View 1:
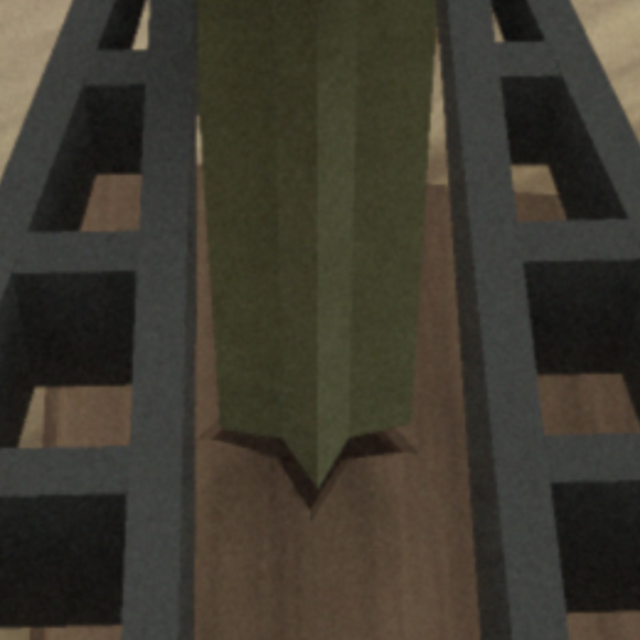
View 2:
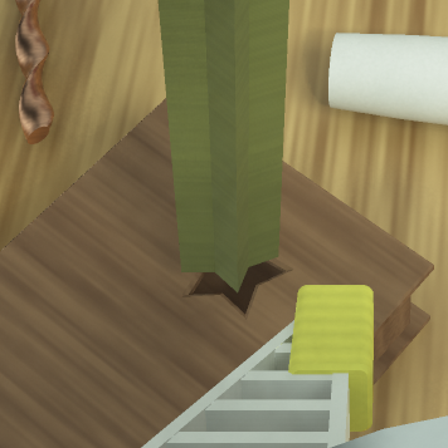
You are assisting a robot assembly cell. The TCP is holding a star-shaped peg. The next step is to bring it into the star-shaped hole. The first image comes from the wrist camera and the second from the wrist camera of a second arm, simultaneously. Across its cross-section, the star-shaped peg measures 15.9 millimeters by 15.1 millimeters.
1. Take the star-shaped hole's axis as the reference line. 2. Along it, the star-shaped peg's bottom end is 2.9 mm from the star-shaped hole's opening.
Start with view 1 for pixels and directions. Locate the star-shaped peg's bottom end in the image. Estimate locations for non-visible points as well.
(314, 405)
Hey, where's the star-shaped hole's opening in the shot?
(308, 413)
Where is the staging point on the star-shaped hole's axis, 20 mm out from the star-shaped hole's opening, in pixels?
(353, 285)
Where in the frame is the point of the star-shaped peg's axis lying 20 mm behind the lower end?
(314, 273)
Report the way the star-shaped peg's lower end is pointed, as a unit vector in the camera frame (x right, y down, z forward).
[-0.01, 0.65, 0.76]
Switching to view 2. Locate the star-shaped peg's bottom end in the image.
(227, 255)
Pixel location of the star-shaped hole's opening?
(233, 267)
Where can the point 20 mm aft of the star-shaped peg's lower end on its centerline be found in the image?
(225, 175)
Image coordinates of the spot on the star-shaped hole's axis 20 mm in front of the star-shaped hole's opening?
(215, 204)
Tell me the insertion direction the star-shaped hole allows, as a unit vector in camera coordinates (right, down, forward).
[0.00, 0.42, 0.91]
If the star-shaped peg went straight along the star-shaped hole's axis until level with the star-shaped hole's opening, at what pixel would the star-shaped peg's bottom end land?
(229, 264)
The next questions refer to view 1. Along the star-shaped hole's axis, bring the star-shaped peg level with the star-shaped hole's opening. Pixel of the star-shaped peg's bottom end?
(308, 422)
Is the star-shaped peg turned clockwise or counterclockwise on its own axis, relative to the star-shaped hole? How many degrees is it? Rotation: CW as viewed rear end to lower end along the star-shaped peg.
0°
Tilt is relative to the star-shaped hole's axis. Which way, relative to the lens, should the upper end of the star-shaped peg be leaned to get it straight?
Away from the lens
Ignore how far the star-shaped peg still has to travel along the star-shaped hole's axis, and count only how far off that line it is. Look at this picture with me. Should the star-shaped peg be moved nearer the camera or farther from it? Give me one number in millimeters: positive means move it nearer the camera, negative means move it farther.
-0.8 mm
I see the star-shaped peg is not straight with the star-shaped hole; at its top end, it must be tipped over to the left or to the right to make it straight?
It must be tipped to the right.
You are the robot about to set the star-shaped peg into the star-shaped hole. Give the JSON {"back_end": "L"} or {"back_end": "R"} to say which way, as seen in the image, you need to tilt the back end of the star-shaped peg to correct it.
{"back_end": "R"}
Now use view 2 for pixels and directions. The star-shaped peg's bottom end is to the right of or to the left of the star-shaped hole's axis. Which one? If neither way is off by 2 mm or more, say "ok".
ok
